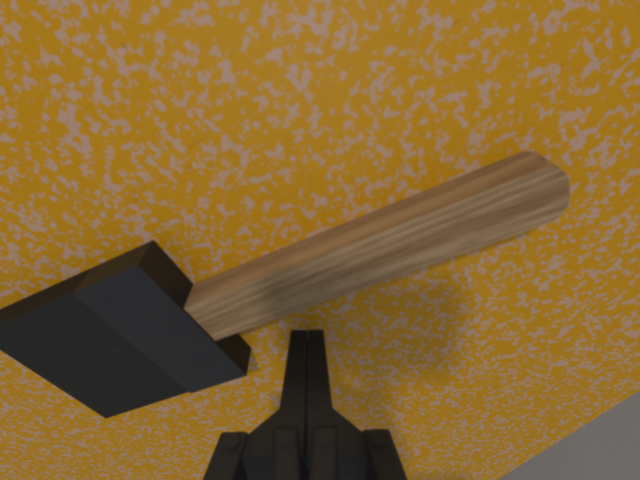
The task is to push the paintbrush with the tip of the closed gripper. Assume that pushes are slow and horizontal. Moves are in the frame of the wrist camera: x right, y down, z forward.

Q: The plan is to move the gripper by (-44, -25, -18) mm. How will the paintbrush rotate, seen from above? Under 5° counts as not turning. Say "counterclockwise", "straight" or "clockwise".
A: counterclockwise
